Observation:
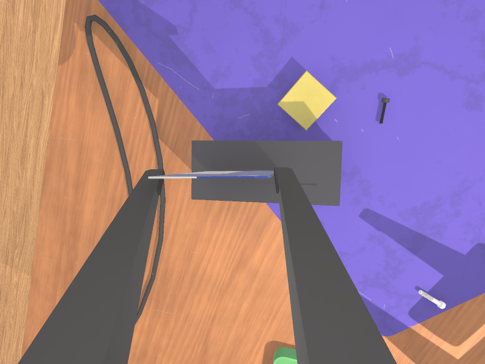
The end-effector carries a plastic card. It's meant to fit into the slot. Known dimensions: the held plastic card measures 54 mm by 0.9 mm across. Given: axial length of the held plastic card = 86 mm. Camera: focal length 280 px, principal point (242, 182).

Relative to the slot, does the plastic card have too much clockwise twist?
No.

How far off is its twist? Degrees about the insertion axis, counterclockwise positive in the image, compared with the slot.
+2

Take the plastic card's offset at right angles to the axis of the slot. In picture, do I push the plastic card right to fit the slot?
Yes

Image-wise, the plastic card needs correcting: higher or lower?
Lower

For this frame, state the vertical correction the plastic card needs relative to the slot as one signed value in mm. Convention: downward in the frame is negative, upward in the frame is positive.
-8 mm
